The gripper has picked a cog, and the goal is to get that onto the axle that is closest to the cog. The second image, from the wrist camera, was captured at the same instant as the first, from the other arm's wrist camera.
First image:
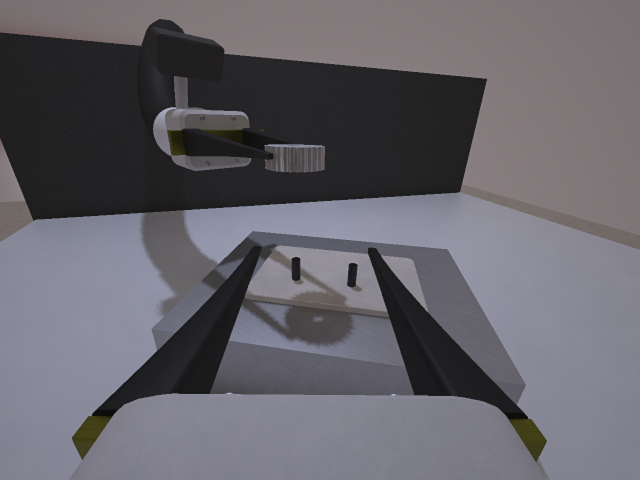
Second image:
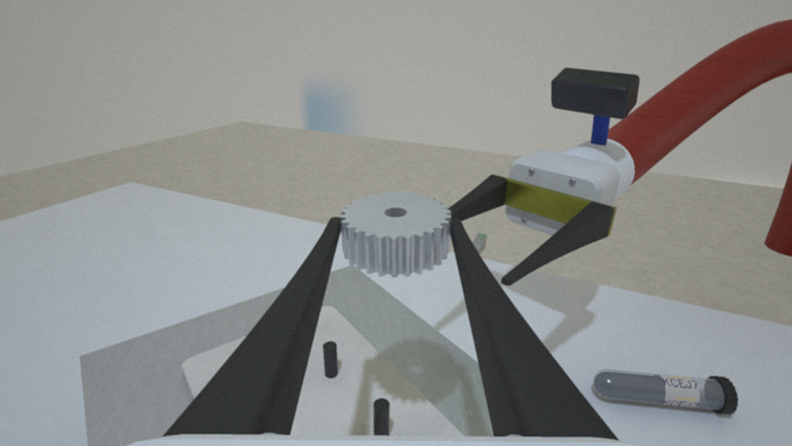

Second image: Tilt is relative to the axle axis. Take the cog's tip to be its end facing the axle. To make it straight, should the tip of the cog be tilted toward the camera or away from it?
The tip should be tilted 2° toward the camera.

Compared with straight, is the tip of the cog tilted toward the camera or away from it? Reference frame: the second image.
The tip is tilted 2° away from the camera.

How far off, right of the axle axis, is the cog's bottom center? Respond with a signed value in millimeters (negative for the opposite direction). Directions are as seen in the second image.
+6

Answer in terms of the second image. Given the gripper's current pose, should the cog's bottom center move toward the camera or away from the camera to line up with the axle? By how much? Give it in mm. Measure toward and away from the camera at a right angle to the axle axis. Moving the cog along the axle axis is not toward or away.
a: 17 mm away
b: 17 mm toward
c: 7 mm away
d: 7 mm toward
d

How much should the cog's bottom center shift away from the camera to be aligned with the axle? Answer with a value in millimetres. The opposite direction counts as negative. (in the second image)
-7

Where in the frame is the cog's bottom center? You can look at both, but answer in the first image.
(295, 168)

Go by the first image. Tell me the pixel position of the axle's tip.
(296, 259)

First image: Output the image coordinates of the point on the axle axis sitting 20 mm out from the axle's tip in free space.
(295, 239)

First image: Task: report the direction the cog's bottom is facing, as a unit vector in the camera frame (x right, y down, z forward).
[-0.02, 0.93, 0.37]

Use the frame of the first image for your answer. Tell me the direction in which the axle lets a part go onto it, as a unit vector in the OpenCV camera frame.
[-0.03, 0.91, 0.42]

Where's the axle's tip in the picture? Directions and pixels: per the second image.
(381, 404)

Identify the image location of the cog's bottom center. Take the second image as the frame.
(396, 247)

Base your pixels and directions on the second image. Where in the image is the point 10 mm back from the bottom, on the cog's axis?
(395, 227)

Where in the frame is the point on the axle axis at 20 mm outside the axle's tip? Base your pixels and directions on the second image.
(381, 374)

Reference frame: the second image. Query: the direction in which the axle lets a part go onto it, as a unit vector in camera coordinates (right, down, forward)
[-0.02, 0.92, 0.40]

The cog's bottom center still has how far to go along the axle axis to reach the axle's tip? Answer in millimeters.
86 mm

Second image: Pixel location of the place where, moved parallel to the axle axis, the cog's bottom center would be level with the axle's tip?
(393, 394)

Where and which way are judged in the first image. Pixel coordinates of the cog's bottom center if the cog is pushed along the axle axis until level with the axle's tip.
(295, 263)
